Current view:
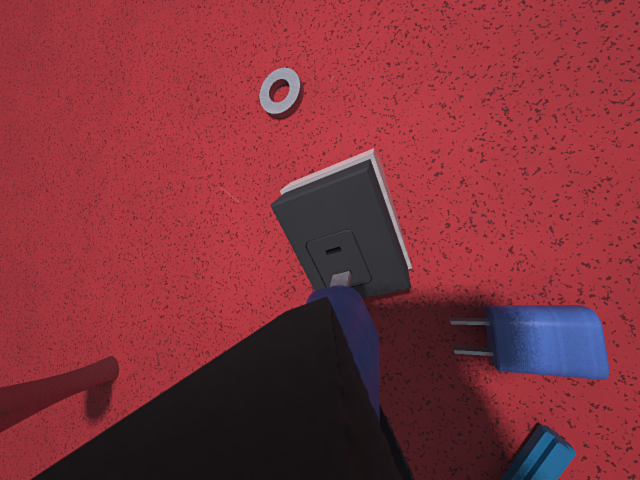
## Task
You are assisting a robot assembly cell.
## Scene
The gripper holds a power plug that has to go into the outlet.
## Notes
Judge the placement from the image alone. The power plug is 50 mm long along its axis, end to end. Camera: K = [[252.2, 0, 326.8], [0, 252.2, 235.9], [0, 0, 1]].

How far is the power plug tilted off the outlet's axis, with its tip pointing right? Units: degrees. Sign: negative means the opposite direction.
-1
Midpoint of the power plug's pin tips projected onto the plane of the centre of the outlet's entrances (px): (354, 257)
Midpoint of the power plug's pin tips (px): (348, 288)
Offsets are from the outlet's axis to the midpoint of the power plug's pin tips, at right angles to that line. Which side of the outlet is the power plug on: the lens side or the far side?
the lens side
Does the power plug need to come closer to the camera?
No.
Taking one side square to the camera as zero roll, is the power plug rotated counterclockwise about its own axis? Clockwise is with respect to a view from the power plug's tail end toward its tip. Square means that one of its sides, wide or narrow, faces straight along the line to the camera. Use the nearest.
Yes
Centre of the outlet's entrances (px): (338, 262)
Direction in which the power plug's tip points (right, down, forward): [0.17, -0.44, 0.88]
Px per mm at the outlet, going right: 2.3
